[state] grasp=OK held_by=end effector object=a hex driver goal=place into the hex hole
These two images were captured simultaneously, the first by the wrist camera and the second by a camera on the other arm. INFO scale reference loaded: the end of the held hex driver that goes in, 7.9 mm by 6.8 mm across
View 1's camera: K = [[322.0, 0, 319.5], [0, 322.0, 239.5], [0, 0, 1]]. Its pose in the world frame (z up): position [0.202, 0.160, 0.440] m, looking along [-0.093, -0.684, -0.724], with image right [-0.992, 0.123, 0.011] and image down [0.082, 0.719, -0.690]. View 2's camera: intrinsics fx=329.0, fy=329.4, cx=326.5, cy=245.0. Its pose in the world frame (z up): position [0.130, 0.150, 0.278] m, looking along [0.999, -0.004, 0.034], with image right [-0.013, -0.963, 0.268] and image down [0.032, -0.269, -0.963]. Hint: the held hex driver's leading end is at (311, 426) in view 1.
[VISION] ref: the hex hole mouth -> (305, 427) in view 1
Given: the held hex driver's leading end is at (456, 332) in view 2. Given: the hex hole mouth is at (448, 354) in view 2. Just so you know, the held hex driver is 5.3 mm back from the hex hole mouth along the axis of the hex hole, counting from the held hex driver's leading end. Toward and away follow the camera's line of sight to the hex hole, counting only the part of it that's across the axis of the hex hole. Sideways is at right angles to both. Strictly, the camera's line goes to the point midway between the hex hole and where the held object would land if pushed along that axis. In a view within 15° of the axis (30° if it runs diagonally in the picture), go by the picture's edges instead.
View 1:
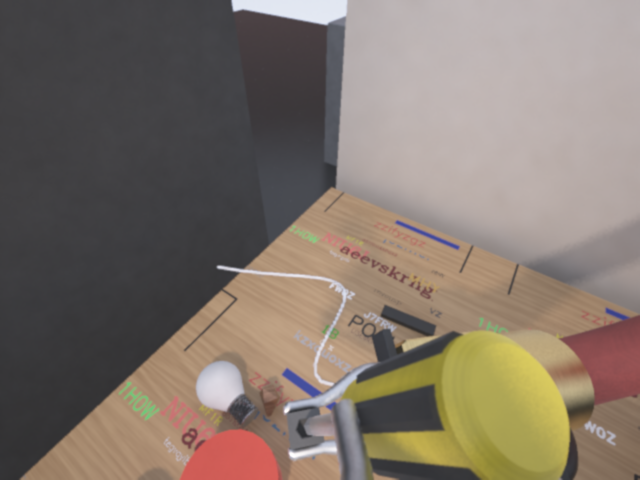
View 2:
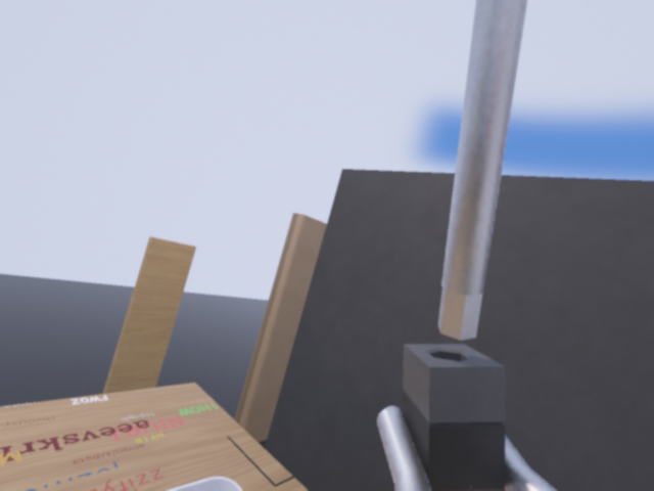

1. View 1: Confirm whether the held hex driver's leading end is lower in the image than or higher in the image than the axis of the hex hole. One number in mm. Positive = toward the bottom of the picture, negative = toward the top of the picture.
-0.6
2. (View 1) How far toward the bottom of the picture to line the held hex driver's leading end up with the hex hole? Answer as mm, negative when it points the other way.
0.6
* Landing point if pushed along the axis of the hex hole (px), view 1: (311, 426)
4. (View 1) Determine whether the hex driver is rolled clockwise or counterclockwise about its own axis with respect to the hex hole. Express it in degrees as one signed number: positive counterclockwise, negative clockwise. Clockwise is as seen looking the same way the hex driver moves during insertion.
-15
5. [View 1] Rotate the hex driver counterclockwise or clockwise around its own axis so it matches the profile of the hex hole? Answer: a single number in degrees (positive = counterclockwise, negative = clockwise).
15
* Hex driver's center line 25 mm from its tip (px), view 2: (472, 213)
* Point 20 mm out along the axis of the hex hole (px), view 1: (305, 428)
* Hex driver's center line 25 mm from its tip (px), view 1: (328, 424)
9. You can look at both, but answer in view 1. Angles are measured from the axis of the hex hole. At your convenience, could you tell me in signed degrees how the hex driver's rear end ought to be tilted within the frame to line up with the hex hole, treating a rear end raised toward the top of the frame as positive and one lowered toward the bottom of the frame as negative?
-2°
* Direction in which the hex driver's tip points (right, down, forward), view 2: [-0.03, 0.97, 0.23]
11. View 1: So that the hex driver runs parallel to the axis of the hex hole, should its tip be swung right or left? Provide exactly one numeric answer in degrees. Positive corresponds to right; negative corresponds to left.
15
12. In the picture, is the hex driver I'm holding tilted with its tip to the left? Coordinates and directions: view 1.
Yes
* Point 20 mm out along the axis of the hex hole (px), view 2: (449, 262)
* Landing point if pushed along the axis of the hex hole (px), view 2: (455, 358)
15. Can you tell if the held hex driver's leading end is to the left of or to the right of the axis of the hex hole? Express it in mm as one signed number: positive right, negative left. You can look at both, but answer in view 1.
2.9
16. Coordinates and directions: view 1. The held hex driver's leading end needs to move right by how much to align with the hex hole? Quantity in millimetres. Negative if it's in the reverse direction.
-2.9
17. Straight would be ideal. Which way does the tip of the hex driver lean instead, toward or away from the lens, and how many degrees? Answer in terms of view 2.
Away from the lens, 14°
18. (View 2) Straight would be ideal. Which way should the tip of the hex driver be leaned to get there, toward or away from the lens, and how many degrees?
Toward the lens, 14°
